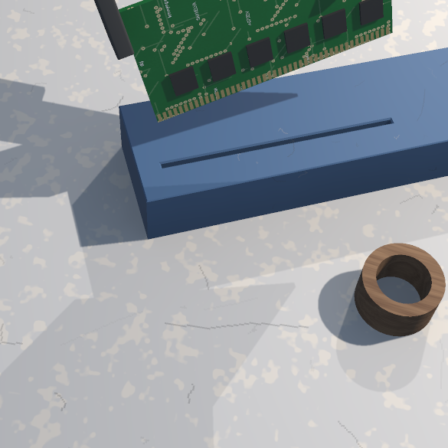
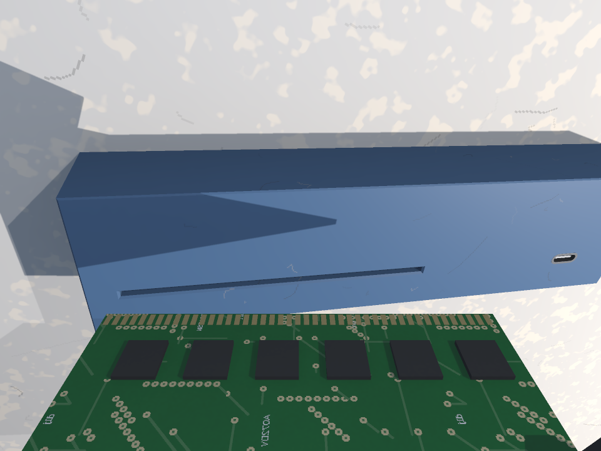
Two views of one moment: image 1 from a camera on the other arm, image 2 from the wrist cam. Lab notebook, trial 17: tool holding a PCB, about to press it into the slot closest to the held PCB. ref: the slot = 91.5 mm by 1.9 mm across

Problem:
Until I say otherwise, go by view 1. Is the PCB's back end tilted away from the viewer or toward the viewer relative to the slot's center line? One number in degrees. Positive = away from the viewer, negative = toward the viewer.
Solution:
0.7
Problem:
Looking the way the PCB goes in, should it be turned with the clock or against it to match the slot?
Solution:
With it
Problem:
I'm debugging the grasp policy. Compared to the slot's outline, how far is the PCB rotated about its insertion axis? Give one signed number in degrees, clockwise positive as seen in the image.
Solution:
-3.5°
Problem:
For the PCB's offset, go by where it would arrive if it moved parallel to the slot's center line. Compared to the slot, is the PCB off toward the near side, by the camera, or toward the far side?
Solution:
Toward the far side, 10.0 mm.
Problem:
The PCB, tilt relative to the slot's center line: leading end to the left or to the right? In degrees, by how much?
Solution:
Right, 13.5°
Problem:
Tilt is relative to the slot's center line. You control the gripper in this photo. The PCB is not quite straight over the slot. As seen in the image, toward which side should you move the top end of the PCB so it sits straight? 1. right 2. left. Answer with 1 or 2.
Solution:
1
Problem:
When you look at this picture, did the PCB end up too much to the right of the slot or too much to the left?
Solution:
left
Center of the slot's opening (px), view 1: x=279, y=142
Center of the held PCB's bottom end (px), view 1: x=275, y=76
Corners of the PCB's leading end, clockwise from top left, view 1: x=162, y=117, x=385, y=32, x=386, y=35, x=164, y=120
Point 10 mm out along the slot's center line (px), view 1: x=282, y=125
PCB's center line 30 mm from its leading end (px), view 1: x=264, y=12
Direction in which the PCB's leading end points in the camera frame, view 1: [0.16, 0.57, 0.81]
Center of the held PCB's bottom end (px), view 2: x=299, y=315
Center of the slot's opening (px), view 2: x=282, y=281
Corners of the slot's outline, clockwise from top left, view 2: x=126, y=292, x=417, y=268, x=416, y=272, x=127, y=297
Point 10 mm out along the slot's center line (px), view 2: x=288, y=305
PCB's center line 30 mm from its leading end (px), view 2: x=299, y=429
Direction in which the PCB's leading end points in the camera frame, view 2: [0.00, -0.47, 0.88]
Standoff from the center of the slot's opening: 24.6 mm
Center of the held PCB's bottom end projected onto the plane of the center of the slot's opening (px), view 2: x=282, y=252
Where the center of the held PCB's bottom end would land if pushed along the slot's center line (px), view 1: x=269, y=119
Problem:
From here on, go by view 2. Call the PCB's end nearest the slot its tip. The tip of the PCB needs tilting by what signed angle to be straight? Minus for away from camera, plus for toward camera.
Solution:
+9.1°
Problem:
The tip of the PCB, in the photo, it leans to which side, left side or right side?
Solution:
right
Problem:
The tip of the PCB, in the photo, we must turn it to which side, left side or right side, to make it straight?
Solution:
left
